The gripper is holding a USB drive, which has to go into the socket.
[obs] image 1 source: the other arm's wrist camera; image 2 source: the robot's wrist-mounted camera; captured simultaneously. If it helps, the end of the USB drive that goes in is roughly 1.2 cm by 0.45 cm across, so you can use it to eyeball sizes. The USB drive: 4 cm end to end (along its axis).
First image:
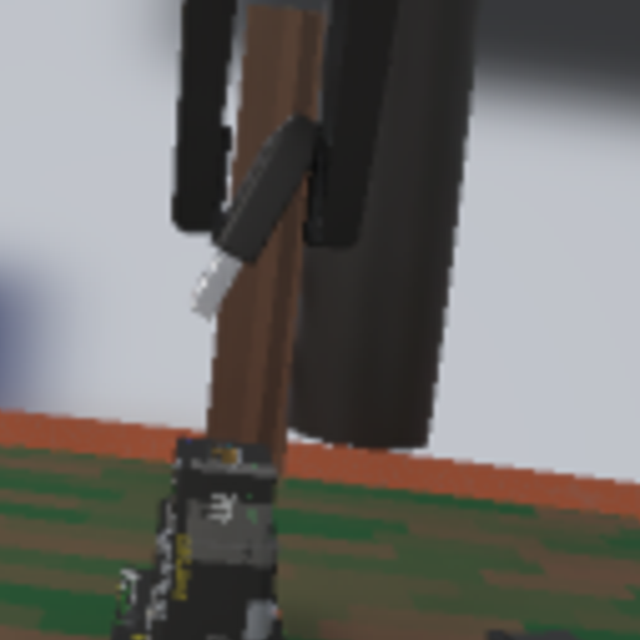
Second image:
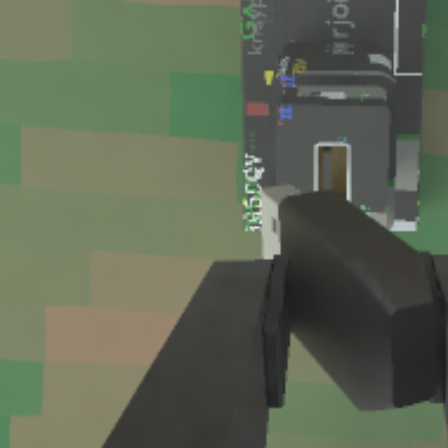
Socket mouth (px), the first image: x=224, y=455
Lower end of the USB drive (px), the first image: x=198, y=311
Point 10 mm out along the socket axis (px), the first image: x=229, y=402
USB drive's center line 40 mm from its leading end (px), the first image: x=305, y=121
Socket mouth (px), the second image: x=332, y=182
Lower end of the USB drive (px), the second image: x=277, y=227
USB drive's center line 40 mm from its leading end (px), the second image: x=413, y=354
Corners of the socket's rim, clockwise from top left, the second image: x=317, y=145, x=347, y=146, x=346, y=217, x=317, y=217
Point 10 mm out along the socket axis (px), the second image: x=331, y=203
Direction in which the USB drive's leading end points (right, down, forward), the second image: [-0.41, -0.24, 0.88]
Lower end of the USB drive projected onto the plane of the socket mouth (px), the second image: x=287, y=167
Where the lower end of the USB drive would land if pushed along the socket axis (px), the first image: x=184, y=448

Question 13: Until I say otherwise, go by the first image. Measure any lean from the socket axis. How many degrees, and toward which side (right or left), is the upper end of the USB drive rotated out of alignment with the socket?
23° to the right

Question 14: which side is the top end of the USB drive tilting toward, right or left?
right

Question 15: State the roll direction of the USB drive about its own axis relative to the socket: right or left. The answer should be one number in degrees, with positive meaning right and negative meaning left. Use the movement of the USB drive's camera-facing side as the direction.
2

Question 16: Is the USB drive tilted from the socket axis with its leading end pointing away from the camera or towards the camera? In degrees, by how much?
Towards, 3°

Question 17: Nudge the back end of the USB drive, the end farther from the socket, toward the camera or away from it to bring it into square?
Toward the camera

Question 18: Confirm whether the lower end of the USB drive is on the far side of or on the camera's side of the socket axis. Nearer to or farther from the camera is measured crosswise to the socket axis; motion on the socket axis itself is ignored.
Far side

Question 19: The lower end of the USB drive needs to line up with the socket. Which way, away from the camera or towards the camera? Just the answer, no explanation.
Towards

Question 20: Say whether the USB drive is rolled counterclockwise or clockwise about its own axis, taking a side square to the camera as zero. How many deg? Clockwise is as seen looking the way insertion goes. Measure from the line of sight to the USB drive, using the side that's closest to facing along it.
Hard to tell from this view: probably between 18° clockwise and 18° counterclockwise. I'd look again from closer, or from another side.

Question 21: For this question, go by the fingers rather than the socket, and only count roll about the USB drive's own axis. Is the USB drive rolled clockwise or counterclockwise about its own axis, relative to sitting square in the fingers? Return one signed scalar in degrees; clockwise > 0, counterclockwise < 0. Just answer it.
0
